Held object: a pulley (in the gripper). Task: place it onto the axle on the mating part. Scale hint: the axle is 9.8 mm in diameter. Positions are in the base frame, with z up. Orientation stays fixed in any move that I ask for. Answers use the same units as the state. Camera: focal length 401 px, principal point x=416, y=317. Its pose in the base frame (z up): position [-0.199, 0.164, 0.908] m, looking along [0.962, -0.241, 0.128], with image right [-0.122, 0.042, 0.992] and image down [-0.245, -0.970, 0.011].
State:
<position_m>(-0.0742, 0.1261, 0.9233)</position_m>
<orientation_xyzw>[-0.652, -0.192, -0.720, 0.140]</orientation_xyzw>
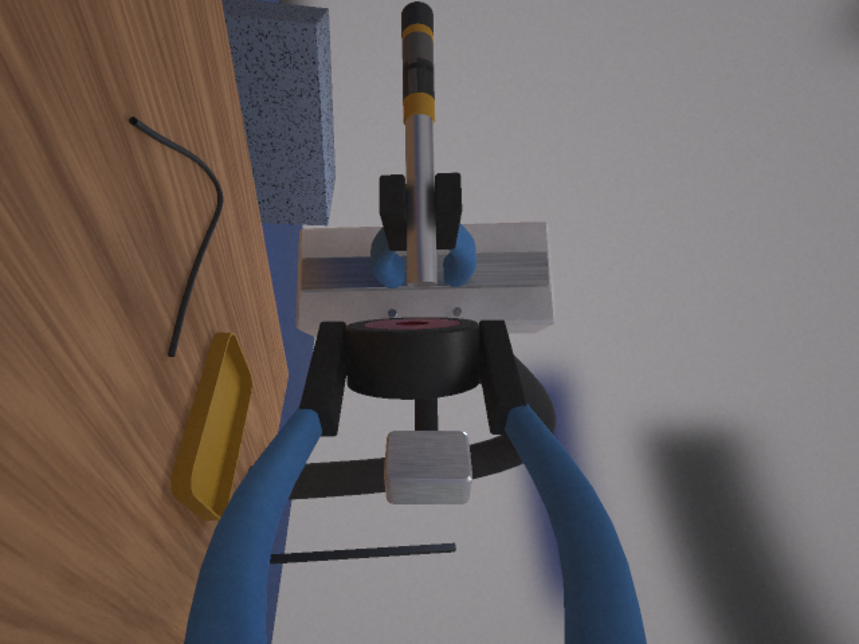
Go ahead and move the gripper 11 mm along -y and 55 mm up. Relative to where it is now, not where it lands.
(0.0000, -0.0110, 0.0550)
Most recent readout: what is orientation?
[-0.652, -0.192, -0.720, 0.140]
